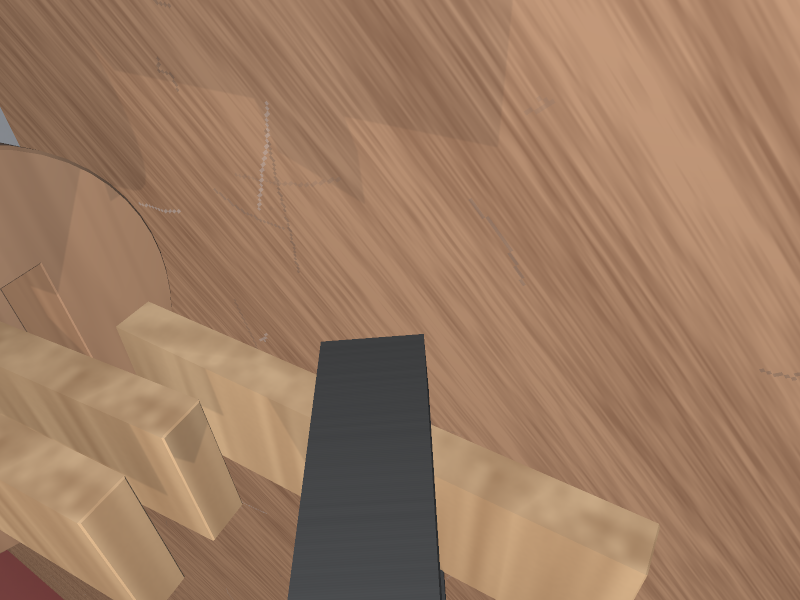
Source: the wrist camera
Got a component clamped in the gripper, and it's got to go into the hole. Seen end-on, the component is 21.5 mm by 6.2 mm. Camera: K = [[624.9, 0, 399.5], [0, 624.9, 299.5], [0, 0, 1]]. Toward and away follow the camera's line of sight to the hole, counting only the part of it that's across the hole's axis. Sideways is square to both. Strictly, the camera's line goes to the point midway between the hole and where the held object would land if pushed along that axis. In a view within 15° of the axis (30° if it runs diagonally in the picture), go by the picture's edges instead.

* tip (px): (151, 363)
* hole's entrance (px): (52, 329)
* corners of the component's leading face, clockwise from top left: (114, 326), (147, 301), (181, 393), (154, 419)
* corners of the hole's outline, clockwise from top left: (1, 289), (40, 264), (94, 363), (62, 389)
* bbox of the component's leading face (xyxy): [114, 301, 181, 419]
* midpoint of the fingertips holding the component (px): (389, 444)
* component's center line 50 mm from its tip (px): (433, 499)
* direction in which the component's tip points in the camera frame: [-0.87, -0.32, 0.37]
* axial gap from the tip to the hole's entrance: 20.8 mm
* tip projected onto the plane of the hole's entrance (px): (64, 330)
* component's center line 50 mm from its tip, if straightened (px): (437, 471)
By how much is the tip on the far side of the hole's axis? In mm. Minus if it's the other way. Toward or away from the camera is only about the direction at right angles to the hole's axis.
+2.3
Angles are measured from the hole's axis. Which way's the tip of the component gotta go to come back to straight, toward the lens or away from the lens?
Away
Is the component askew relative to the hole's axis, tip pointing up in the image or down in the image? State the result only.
up
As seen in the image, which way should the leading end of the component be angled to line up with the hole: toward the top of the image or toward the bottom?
bottom
